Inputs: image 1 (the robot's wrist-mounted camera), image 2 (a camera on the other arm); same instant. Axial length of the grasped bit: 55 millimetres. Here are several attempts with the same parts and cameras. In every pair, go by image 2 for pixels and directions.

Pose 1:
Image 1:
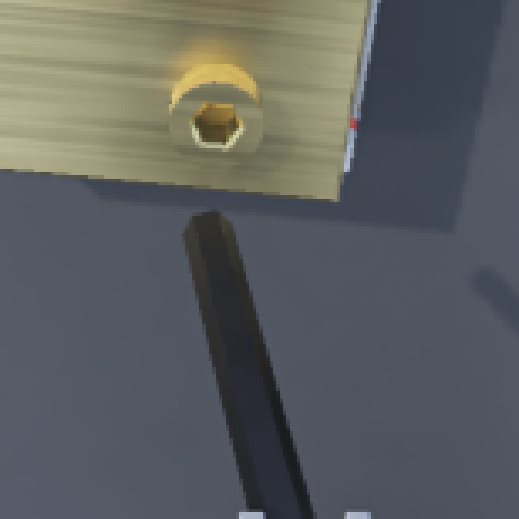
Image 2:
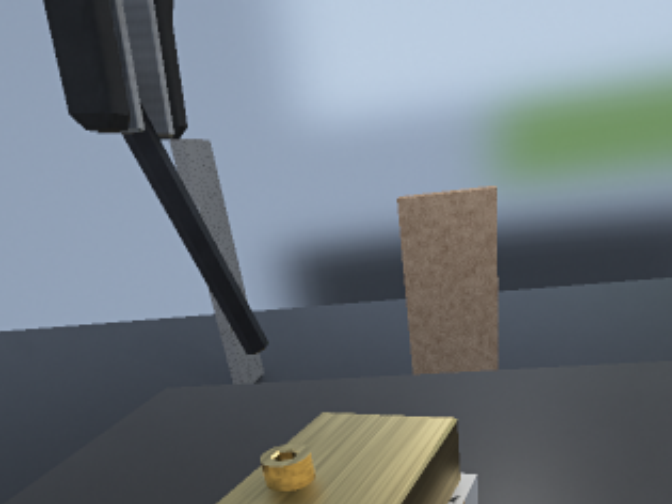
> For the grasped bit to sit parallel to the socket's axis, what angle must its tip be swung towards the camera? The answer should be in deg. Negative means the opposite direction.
+2

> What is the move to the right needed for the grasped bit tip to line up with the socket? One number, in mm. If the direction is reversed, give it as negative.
+1

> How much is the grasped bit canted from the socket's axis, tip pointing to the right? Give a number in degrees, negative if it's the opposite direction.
+16

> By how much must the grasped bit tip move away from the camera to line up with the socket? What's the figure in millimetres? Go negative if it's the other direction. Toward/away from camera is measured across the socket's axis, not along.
-1

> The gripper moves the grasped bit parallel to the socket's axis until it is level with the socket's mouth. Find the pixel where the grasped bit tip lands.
(282, 453)

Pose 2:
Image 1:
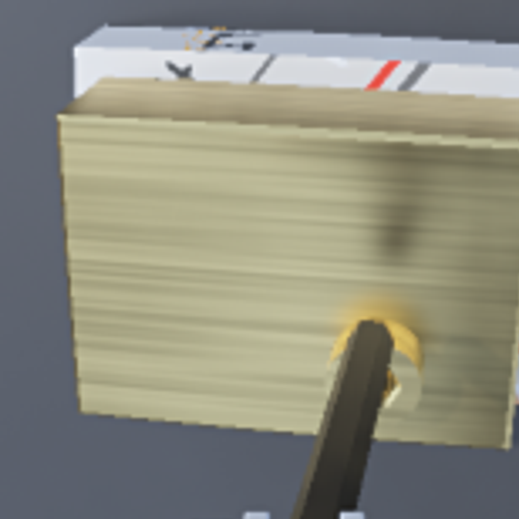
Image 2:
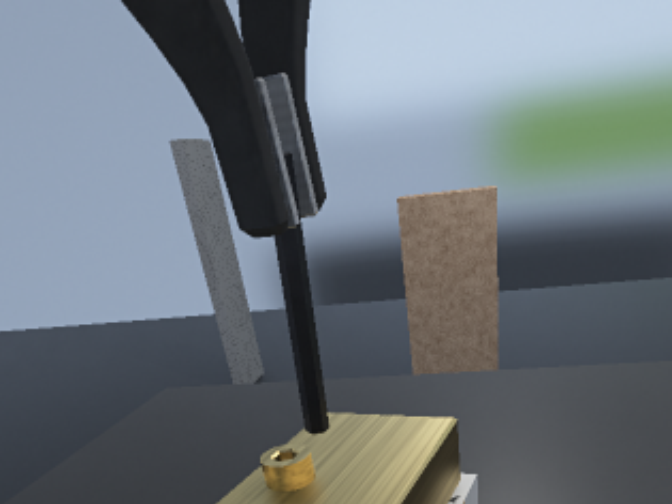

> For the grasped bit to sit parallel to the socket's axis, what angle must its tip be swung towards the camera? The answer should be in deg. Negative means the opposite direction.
0

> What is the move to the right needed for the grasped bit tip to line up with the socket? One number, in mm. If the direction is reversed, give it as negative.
-9

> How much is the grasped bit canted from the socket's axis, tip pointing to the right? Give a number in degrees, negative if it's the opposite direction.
-2

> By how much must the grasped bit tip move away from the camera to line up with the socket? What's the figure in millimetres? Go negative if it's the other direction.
+6

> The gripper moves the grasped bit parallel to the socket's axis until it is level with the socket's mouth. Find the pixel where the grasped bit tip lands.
(322, 457)
